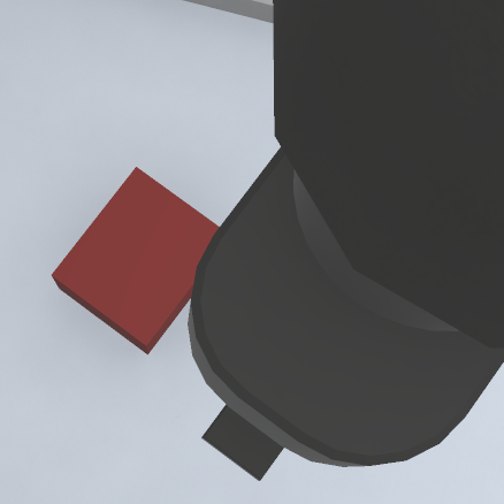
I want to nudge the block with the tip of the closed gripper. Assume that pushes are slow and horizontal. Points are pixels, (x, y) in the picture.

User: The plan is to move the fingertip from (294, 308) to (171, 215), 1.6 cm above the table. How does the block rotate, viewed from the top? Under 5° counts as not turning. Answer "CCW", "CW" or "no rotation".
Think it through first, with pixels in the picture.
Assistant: In the picture, it goes mostly left.
The center of mass is at (142, 262).
The push's line passes above the center of mass.
Pushing left, above the center of mass, turns it counterclockwise.
Answer: CCW
